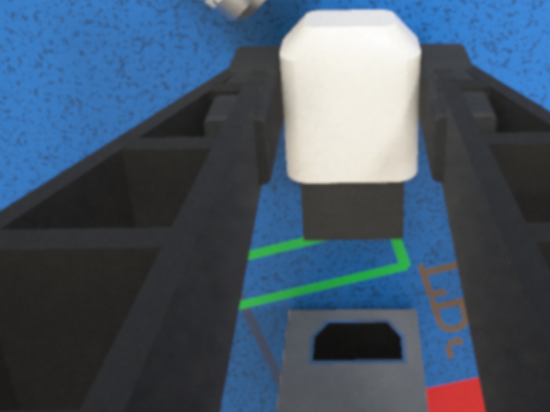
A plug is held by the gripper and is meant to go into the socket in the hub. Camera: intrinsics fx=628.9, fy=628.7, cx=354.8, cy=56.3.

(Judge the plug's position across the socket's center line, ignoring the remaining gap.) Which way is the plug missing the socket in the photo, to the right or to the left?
It's missing it to the left.

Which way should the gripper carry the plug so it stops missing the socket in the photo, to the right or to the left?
It should carry it to the right.

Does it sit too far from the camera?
No.

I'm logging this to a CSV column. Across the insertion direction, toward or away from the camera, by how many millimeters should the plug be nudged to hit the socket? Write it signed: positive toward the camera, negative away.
-4.3

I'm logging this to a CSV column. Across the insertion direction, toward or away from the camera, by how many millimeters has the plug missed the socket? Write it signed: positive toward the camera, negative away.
4.3
